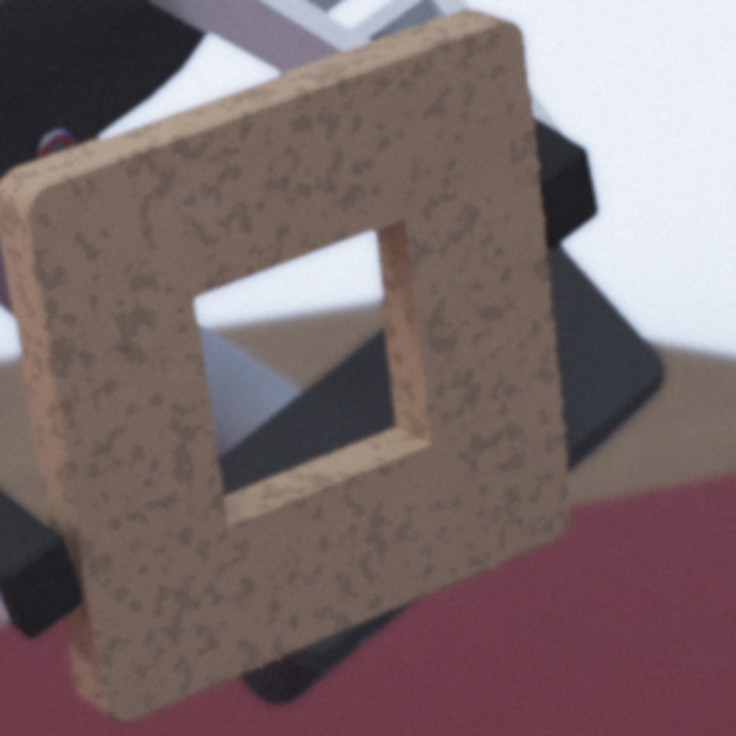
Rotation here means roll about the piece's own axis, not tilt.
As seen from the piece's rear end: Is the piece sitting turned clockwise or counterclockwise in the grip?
counterclockwise
